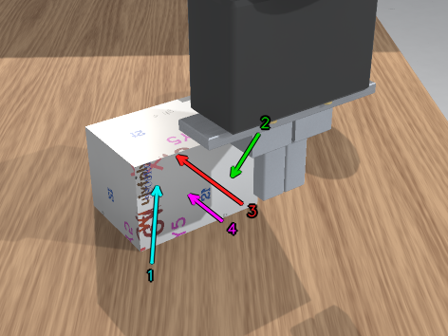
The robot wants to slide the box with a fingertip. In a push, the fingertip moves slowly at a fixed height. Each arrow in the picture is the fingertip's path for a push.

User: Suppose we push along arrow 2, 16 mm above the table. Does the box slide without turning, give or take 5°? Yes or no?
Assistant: No
